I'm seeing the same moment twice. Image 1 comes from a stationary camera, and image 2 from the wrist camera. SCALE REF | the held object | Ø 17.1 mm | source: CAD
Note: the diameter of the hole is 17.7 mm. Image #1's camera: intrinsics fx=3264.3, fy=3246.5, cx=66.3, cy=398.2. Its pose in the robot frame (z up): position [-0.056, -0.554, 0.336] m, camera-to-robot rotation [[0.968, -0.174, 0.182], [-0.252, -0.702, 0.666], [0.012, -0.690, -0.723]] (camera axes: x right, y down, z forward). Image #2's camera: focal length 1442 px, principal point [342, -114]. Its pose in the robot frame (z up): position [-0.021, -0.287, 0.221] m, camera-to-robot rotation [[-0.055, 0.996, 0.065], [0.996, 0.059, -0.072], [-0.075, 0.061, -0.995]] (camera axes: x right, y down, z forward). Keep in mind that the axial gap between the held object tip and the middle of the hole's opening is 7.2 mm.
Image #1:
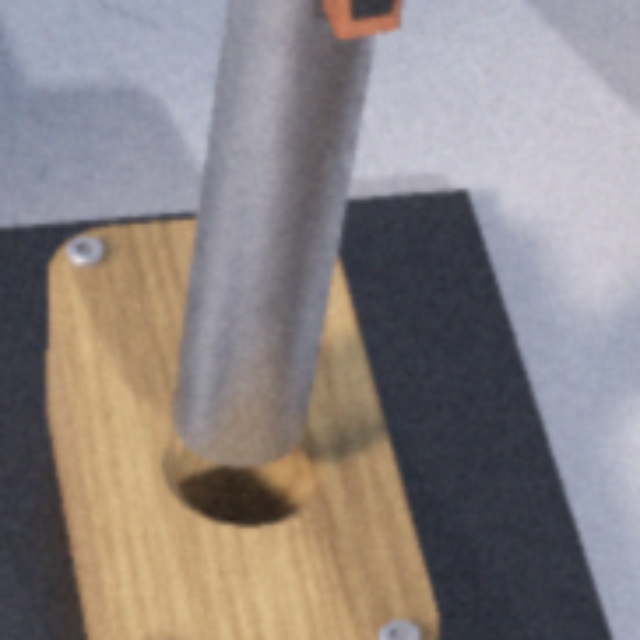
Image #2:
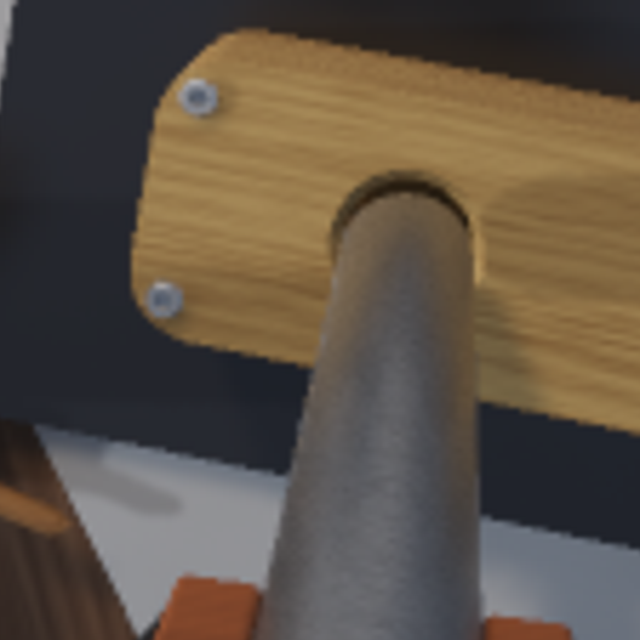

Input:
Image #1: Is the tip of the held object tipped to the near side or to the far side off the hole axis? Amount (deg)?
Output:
near side, 1.1°
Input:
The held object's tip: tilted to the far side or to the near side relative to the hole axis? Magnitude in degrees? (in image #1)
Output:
near side, 1.1°
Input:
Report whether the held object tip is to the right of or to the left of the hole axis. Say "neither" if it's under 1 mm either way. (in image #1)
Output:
left
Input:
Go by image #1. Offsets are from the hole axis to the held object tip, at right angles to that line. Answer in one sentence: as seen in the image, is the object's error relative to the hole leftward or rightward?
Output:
Its error is leftward.
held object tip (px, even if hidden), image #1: [236, 428]
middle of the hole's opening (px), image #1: [245, 465]
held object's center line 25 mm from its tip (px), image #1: [259, 285]
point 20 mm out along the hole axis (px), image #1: [253, 355]
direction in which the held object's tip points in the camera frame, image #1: [-0.07, 0.70, 0.71]
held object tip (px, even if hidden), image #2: [407, 251]
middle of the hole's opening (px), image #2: [407, 246]
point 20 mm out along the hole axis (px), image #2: [402, 297]
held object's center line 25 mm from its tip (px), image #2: [398, 334]
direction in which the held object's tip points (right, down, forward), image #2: [0.08, -0.12, 0.99]
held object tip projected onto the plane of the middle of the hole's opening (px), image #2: [408, 234]
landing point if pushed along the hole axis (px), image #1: [233, 467]
